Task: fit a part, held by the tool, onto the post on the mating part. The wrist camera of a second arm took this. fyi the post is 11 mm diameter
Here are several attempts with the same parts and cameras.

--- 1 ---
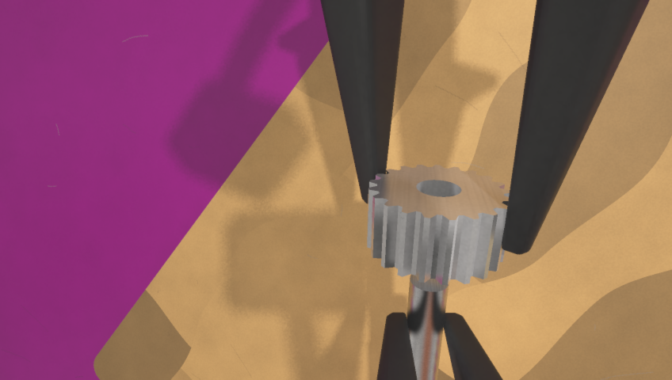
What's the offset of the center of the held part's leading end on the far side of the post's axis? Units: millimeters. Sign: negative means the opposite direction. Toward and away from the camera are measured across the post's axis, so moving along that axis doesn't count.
0

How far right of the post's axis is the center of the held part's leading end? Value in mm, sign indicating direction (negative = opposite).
0
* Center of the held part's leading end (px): (432, 245)
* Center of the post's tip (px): (429, 280)
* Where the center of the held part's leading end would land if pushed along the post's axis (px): (429, 280)

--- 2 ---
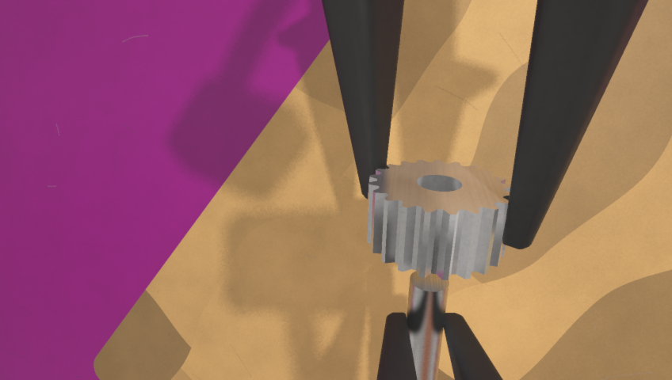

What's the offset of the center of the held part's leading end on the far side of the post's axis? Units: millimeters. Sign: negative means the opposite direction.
0

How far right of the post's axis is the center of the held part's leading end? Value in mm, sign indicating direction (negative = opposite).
0
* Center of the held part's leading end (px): (433, 240)
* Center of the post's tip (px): (429, 280)
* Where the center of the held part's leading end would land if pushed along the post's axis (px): (429, 280)

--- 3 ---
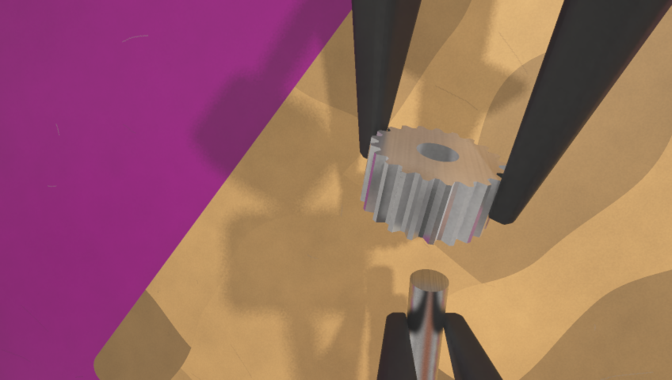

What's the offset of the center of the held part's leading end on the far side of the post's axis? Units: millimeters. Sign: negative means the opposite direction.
8

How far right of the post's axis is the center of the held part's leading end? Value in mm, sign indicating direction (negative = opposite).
-4
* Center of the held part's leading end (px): (422, 205)
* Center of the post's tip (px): (429, 280)
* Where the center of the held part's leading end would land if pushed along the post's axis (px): (417, 263)

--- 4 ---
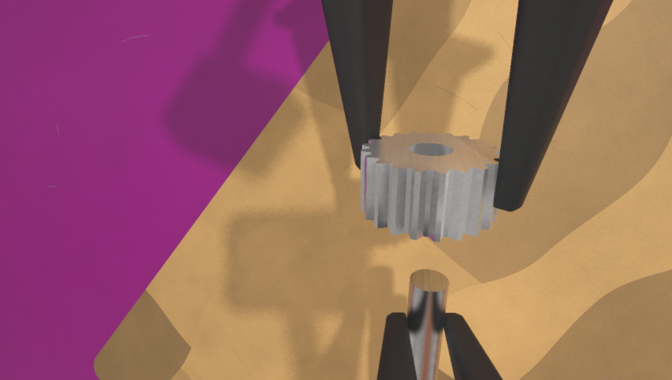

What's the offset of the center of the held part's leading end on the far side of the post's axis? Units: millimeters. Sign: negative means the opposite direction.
4

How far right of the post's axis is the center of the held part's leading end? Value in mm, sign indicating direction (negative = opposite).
-3
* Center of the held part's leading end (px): (426, 209)
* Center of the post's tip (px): (429, 280)
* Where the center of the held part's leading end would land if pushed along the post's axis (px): (420, 271)

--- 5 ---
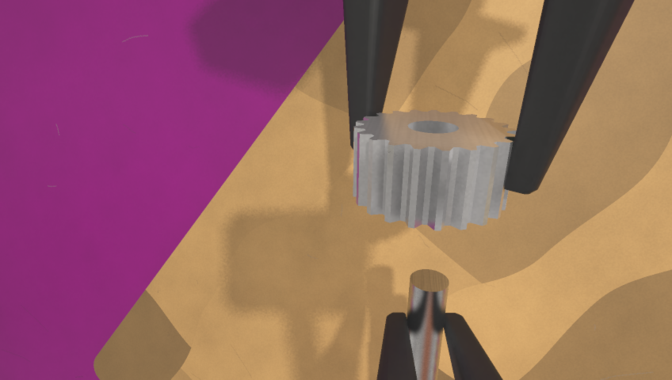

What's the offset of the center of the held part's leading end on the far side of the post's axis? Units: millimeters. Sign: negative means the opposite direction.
-7

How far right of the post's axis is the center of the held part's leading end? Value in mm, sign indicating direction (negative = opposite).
-3
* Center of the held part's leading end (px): (426, 195)
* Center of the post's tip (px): (429, 280)
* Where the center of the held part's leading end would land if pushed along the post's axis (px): (418, 292)

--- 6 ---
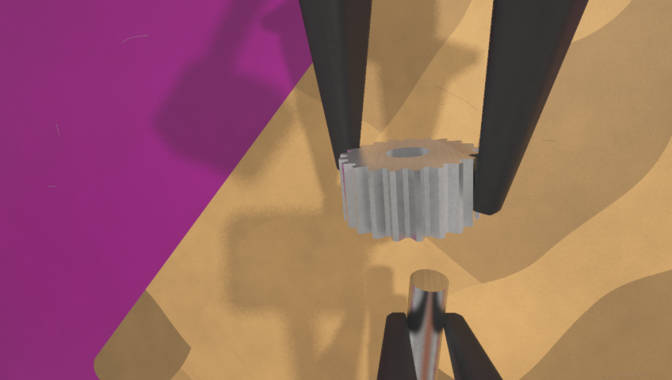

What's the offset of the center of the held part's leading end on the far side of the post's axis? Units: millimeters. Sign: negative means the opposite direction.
2

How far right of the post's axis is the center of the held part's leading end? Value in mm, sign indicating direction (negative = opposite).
-7
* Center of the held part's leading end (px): (410, 213)
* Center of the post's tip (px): (429, 280)
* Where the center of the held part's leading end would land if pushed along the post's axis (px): (405, 273)

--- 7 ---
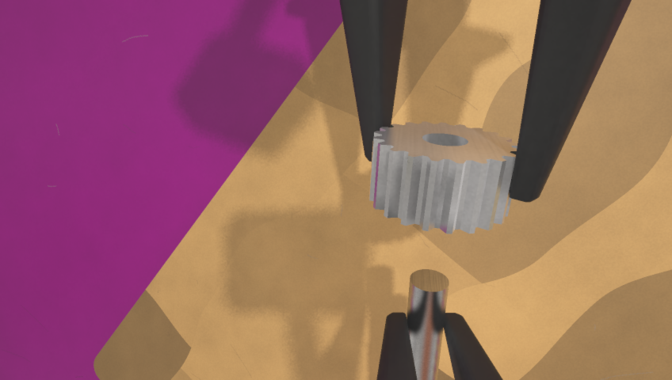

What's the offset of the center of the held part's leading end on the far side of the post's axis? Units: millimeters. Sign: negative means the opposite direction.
3

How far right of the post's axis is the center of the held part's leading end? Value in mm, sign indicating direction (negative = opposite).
0
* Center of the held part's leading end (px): (436, 200)
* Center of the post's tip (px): (429, 280)
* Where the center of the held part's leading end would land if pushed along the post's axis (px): (428, 274)

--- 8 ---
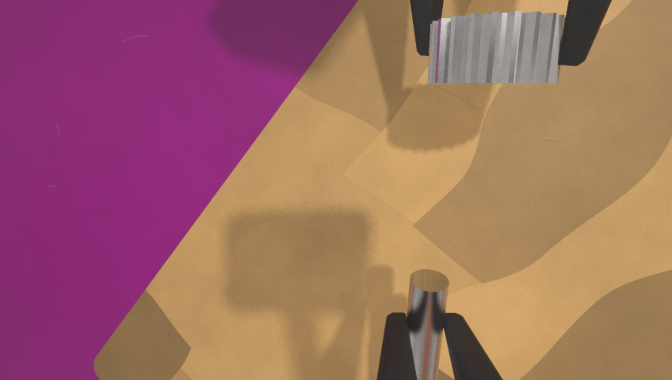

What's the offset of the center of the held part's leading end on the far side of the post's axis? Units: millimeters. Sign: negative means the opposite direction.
32

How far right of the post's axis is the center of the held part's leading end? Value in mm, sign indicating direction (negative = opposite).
10
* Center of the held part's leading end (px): (489, 83)
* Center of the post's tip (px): (429, 280)
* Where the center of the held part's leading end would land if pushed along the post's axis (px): (468, 233)
